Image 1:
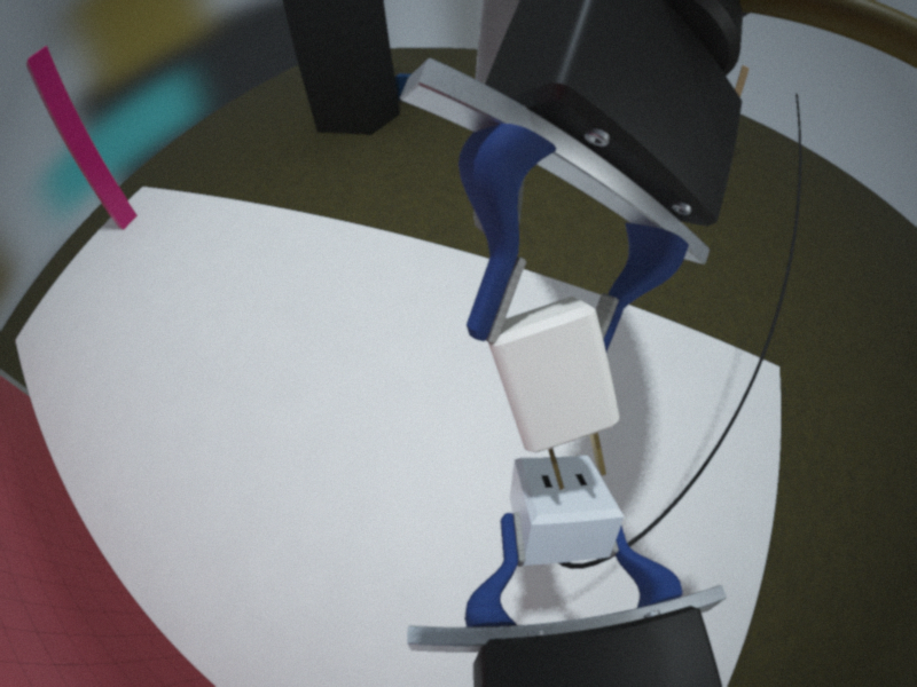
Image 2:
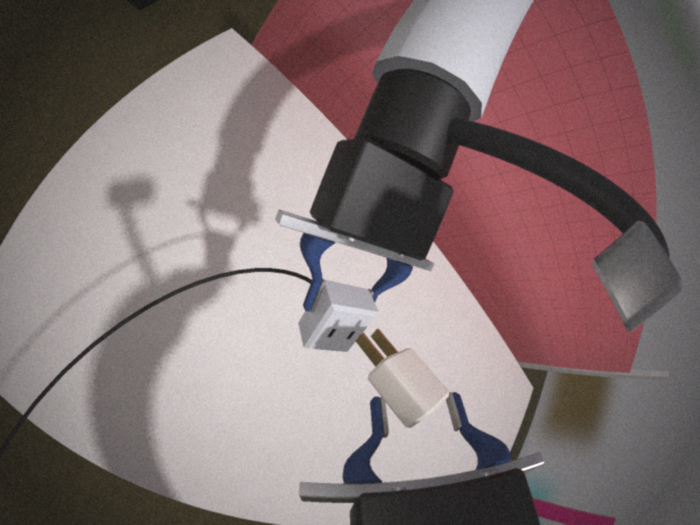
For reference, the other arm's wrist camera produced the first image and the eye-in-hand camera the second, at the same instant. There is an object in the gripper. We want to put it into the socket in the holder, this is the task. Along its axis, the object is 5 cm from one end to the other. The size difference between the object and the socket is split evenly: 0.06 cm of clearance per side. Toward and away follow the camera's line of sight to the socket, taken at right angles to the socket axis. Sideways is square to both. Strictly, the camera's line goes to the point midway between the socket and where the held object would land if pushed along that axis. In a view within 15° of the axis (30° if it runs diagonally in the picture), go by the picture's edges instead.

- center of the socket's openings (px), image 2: (341, 334)
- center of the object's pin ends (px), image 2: (366, 334)

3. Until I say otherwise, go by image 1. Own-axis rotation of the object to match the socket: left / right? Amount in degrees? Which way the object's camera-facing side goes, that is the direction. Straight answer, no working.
3 degrees right
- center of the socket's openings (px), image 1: (564, 480)

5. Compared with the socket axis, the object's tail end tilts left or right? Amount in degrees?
20 degrees left
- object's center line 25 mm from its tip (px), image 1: (562, 405)
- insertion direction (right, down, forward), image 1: [-0.03, 0.97, 0.26]
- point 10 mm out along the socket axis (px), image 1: (569, 456)
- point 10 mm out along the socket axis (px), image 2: (346, 348)
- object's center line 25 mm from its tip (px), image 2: (397, 372)
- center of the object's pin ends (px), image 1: (580, 477)
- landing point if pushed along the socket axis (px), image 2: (358, 314)
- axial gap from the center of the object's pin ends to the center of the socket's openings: 13.6 mm

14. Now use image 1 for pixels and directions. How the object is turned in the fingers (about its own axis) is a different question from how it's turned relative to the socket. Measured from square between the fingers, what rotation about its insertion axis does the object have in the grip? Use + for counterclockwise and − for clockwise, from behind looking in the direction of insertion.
-33°

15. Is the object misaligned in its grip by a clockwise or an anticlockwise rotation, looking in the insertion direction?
Clockwise
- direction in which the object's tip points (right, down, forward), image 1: [0.34, 0.91, 0.25]
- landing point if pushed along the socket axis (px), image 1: (572, 512)

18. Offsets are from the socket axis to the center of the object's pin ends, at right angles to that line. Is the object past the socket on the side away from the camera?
No

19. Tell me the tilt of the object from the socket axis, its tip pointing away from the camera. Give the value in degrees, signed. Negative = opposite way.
9

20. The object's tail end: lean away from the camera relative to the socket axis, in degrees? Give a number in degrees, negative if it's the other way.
-9

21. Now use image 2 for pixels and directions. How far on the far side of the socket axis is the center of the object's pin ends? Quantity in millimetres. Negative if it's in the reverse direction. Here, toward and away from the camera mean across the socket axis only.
-11.6
